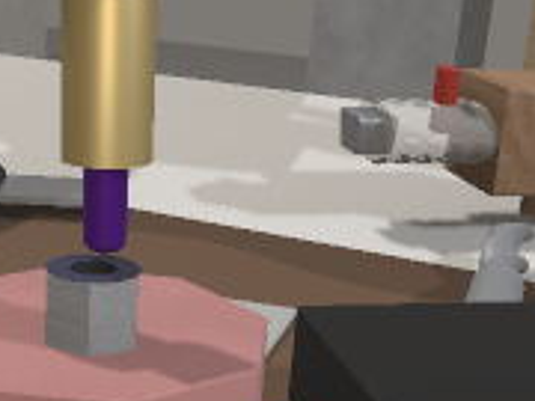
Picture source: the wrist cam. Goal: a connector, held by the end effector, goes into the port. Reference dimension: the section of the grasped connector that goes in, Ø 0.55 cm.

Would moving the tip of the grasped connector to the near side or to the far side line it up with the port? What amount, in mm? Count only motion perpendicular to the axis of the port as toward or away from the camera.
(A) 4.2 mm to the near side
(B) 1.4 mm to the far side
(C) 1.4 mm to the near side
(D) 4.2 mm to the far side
A
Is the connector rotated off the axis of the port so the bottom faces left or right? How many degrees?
right, 1°
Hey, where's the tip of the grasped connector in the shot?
(104, 249)
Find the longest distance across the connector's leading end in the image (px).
31 px
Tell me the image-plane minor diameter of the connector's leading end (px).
8 px
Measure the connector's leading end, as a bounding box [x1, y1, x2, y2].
[89, 245, 119, 253]
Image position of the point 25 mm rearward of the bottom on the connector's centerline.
(108, 39)
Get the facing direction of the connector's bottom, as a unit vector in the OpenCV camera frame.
[-0.03, 0.92, 0.40]
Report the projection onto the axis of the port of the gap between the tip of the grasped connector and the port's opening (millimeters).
1.1 mm
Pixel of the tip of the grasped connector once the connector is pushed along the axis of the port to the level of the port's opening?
(104, 258)
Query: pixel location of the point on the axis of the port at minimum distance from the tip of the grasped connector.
(93, 259)
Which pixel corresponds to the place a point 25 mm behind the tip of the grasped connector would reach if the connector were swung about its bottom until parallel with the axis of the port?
(110, 41)
